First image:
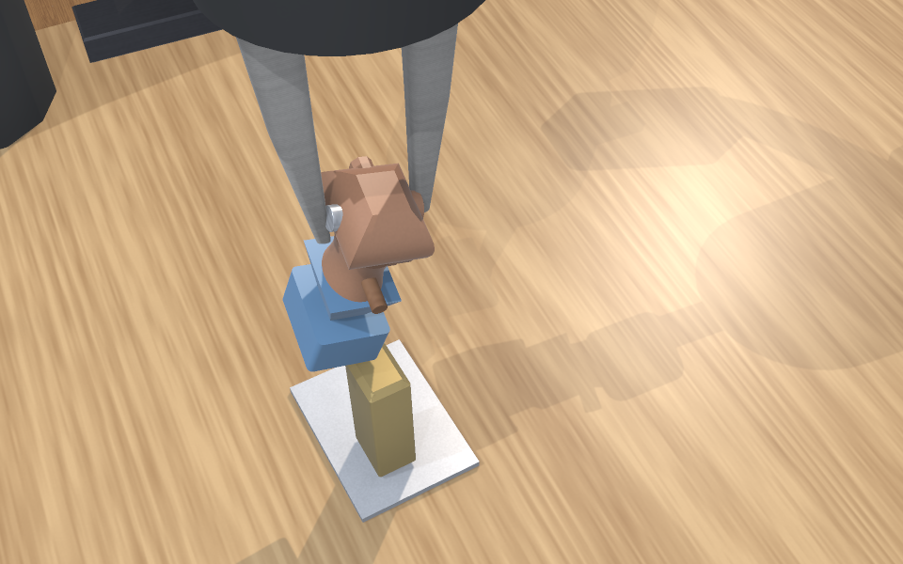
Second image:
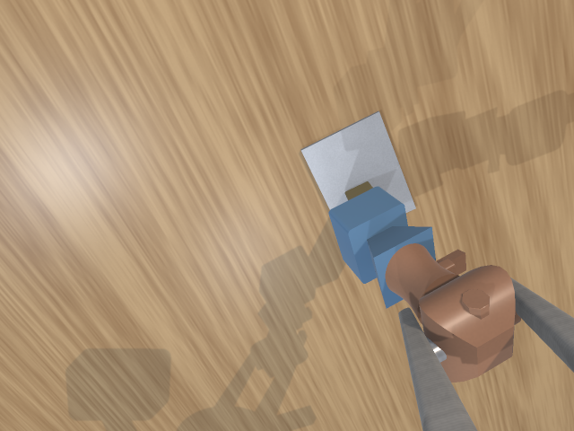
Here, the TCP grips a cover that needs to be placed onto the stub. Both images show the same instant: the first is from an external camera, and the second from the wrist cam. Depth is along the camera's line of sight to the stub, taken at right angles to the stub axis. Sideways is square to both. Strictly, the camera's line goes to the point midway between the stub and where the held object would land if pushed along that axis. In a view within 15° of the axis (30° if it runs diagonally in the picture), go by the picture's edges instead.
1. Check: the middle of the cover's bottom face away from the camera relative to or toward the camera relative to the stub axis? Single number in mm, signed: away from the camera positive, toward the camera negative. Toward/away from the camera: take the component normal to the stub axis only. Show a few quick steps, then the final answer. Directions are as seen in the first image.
The first image: leading end at (329, 327), stub at (376, 368)
The second image: leading end at (360, 224), stub at (386, 238)
Let g be the gap along the axis, d the offset away from the first image's camera, and s the offset to the right in the first image
s ≈ -12.3 mm
In the first image it looks 13.7 mm out along the axis: 0.59 g + 0.81 d + 0.03 s = 13.7
In the second image it looks -9.8 mm out along the axis: 0.53 g - 0.76 d + 0.39 s = -9.8
Solving: g = 7.6 mm, d = 11.9 mm
So: +11.9
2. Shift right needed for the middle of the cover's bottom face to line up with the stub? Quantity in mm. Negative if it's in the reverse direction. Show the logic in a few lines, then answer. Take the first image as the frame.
Leading end at (329, 327), stub at (376, 368)
Gap along the axis ≈ 7.4 mm
Pushed straight on, it lands at (332, 342)
Its miss has a component of 41.0 px left
Scale that way ≈ 3.32 px/mm
Offset = 41.0 / 3.32 = 12.3 mm
So: +12.3
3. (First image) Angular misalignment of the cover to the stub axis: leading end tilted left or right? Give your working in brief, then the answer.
Leading end at (329, 327)
50 mm back along its center line: (368, 229)
If it were straight, that would be at (311, 212)
The difference has a component of 54.6 px right
At about 3.79 px/mm, that's 54.6 / 3.79 = 14.4 mm
Its rear end leans asin(14.4 / 50) = 17° that way, so its leading end points left
So: Left
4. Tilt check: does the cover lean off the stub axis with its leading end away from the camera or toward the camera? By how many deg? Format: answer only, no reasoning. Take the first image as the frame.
Away, 8°
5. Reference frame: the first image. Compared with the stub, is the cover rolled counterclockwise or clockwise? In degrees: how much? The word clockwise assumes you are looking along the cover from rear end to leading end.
Clockwise, 6°
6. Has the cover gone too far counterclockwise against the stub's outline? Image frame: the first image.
No
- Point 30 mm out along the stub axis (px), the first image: (369, 305)
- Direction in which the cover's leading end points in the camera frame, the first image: [-0.29, 0.55, 0.78]
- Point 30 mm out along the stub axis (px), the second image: (411, 277)
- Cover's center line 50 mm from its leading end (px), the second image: (449, 309)
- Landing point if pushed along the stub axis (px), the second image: (356, 217)
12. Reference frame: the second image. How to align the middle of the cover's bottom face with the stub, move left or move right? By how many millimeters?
Right, 6.1 mm
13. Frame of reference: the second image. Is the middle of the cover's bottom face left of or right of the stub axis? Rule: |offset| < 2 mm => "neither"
Left
